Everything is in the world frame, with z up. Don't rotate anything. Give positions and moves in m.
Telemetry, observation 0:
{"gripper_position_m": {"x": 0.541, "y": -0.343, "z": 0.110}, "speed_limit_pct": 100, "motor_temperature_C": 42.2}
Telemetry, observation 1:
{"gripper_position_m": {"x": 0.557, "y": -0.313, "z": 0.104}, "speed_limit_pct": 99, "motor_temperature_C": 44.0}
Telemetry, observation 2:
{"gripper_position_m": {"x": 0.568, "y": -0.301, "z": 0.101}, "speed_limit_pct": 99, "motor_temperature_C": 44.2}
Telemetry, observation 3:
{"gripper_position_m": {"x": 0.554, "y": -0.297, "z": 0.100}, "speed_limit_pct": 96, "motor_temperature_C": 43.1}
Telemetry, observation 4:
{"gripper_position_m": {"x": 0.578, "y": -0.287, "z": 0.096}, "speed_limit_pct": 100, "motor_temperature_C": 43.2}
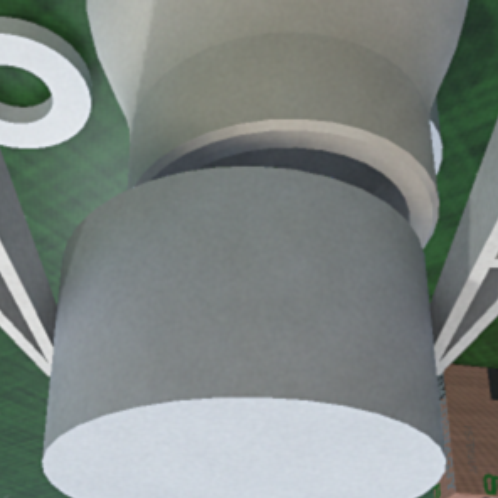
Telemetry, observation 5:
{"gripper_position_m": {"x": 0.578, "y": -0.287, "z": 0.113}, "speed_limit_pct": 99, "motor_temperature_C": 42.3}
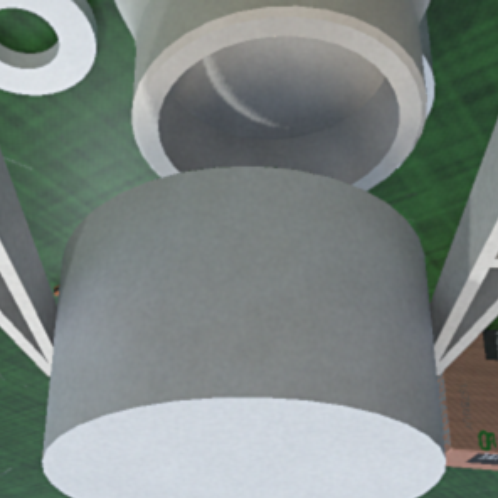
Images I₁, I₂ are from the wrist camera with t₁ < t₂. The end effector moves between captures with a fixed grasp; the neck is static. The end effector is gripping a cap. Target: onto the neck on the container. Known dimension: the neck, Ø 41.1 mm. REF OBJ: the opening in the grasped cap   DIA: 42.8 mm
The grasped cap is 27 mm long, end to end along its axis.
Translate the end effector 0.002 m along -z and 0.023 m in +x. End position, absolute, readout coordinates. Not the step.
{"x": 0.601, "y": -0.287, "z": 0.111}
